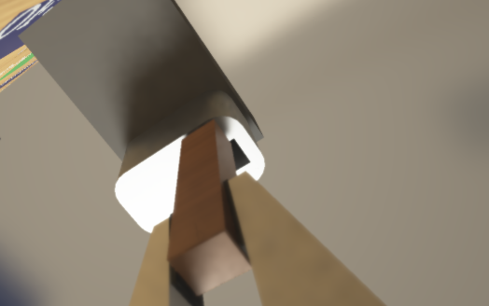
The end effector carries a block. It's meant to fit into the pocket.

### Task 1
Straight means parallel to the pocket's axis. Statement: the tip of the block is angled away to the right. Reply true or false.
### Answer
true
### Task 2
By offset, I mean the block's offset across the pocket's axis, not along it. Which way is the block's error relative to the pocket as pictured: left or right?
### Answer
Left
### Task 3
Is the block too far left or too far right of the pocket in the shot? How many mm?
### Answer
Left, 7 mm
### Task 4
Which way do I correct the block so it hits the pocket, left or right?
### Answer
right
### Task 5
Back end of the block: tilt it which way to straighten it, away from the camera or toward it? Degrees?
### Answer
Away from the camera, 2°
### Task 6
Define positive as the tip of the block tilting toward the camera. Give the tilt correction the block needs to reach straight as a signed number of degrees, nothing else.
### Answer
2
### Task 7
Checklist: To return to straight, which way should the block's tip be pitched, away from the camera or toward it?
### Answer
The tip should be pitched 2° toward the camera.
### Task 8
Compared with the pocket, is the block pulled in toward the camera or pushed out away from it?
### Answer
Pulled in
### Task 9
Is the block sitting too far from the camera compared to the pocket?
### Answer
No
